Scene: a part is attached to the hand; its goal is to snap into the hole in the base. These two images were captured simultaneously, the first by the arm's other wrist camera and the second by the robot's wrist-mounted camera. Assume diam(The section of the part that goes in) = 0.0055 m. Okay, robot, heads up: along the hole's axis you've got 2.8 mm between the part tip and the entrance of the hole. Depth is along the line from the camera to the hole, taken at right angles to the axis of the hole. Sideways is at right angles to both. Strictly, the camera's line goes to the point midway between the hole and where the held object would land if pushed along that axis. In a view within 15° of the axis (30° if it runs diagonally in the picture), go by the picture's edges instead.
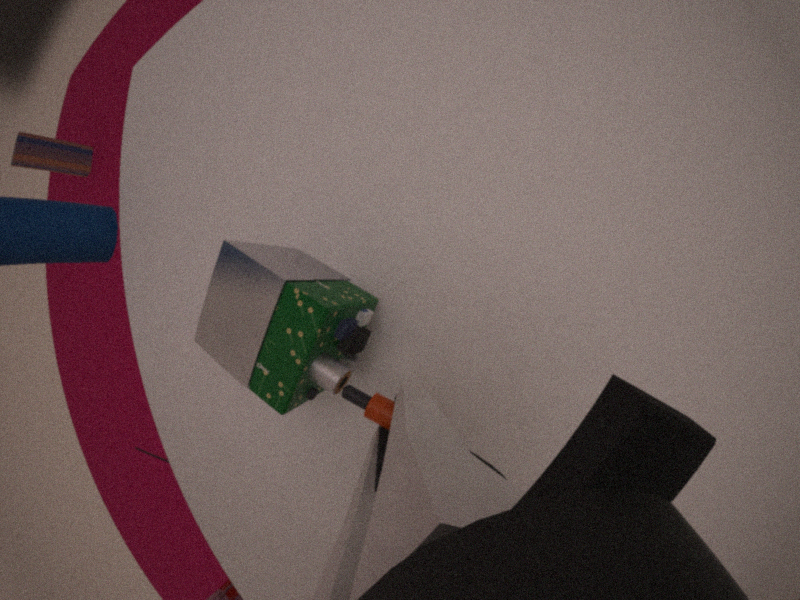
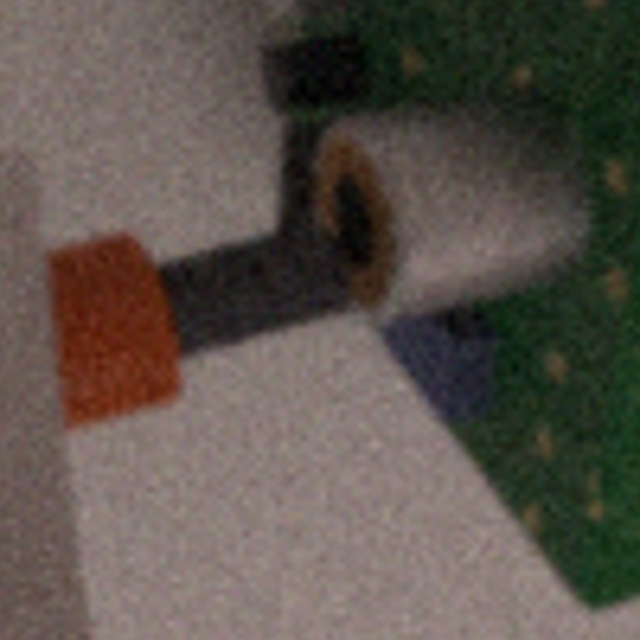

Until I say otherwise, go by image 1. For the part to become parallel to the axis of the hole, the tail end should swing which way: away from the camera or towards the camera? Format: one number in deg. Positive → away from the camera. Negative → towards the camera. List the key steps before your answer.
If it were straight, the part would be seen about 77° from end-on
It's seen about 74° from end-on
Its tail end leans 77 - 74 = 3° towards the camera, so its tip points away from the camera
So: 3
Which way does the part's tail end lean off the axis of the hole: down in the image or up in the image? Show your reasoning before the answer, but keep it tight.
Tip at (344, 390)
10 mm back along its center line: (368, 403)
If it were straight, that would be at (367, 405)
The difference has a component of 2.1 px up in the image
At about 2.79 px/mm, that's 2.1 / 2.79 = 0.8 mm
Its tail end leans asin(0.8 / 10) = 5° that way, so its tip points down in the image
So: Up
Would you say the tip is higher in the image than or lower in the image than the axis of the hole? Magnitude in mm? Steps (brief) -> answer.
Tip at (344, 390), hole at (343, 382)
Gap along the axis ≈ 2.8 mm
Pushed straight in, it lands at (338, 386)
Its miss has a component of 5.7 px down in the image
Scale that way ≈ 2.69 px/mm
Offset = 5.7 / 2.69 = 2.1 mm
So: Lower, 2.1 mm
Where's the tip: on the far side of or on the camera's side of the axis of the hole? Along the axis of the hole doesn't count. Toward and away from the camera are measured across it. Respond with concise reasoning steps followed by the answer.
Image 1: tip at (344, 390), hole at (343, 382)
Image 2: tip at (337, 264), hole at (354, 222)
Let g be the gap along the axis, d the offset away from image 1's camera, and s the offset downward in image 1
s ≈ 2.1 mm
In image 1 it looks 1.9 mm out along the axis: 0.97 g + 0.24 d = 1.9
In image 2 it looks 2.1 mm across the axis (down is positive): -0.92 d - 0.39 s = 2.1
Solving: g = 2.7 mm, d = -3.2 mm
So: Camera's side
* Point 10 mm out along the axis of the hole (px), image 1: (365, 397)
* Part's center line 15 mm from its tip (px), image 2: (78, 335)
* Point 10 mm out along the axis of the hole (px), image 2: (189, 255)
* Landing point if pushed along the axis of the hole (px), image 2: (382, 254)
